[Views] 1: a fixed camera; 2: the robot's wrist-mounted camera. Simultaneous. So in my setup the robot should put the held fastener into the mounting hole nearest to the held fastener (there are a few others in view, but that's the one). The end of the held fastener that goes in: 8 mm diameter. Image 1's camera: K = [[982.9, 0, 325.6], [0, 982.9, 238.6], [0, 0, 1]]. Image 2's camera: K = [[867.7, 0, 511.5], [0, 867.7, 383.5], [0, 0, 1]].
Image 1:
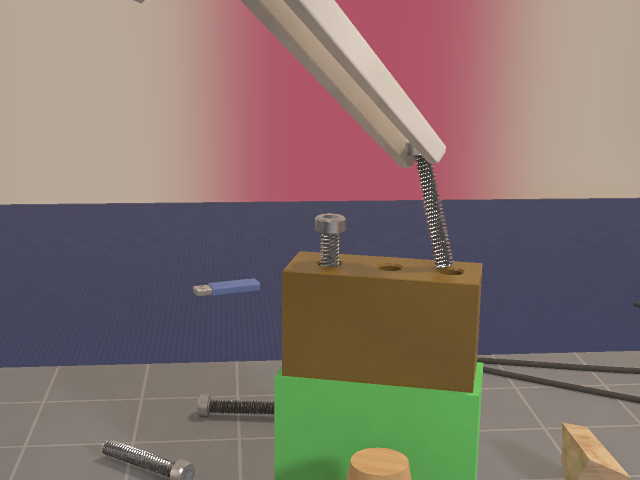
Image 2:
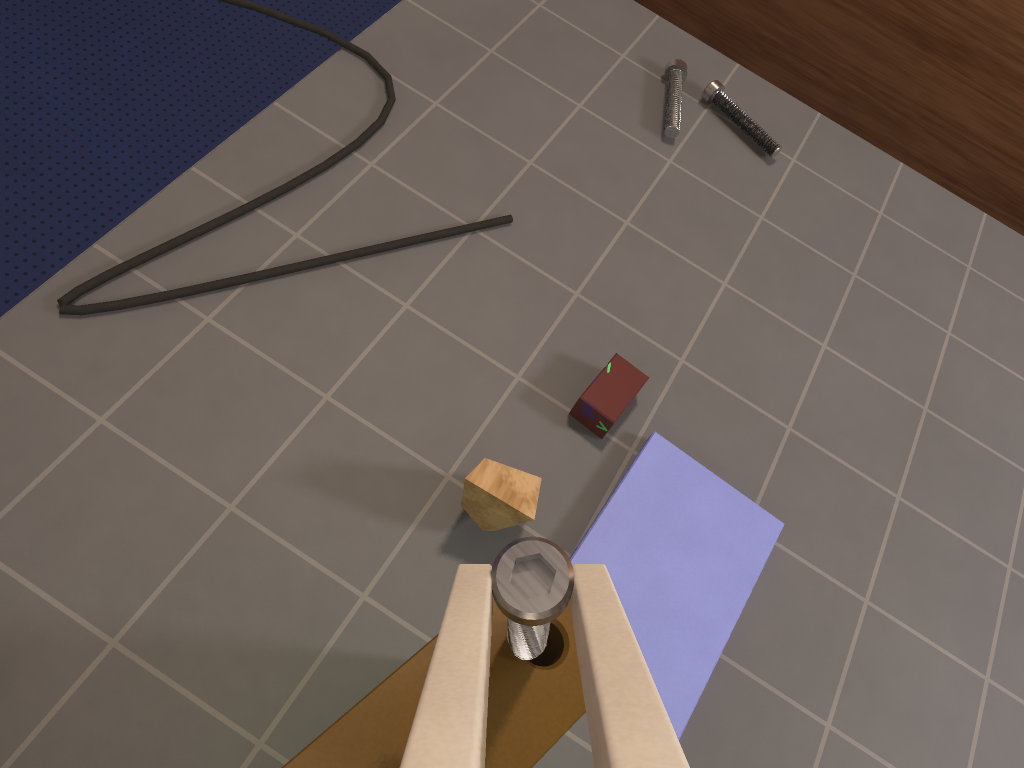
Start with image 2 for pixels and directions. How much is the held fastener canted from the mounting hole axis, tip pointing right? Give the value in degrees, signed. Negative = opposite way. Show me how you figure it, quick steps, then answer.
Tip at [527, 640]
50 mm back along its center line: [532, 579]
If it were straight, that would be at [616, 557]
The difference has a component of 81.0 px left
At about 6.3 px/mm, that's 81.0 / 6.3 = 12.9 mm
Its back end leans asin(12.9 / 50) = 15° that way, so its tip points right
Final answer: +15
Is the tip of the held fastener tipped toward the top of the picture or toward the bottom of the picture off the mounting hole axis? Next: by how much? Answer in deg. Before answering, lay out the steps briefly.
Tip at [527, 640]
50 mm back along its center line: [532, 579]
If it were straight, that would be at [616, 557]
The difference has a component of 25.3 px toward the bottom of the picture
At about 6.39 px/mm, that's 25.3 / 6.39 = 4.0 mm
Its back end leans asin(4.0 / 50) = 5° that way, so its tip points toward the top of the picture
Final answer: 5° up
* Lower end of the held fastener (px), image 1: [444, 266]
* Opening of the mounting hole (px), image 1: [451, 271]
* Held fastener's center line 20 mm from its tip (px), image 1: [435, 218]
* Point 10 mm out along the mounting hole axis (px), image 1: [452, 247]
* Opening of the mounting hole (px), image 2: [543, 641]
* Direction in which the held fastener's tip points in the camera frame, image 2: [0.00, 0.44, 0.90]
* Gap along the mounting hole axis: 1.1 mm
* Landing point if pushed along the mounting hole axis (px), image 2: [525, 641]
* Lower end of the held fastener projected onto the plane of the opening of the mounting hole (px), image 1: [444, 269]
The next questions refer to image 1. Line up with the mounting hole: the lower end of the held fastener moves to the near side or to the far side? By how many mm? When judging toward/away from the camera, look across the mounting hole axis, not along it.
2.6 mm to the near side
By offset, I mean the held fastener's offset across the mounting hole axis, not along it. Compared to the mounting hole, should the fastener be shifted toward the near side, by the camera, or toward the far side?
Toward the near side, 2.6 mm.
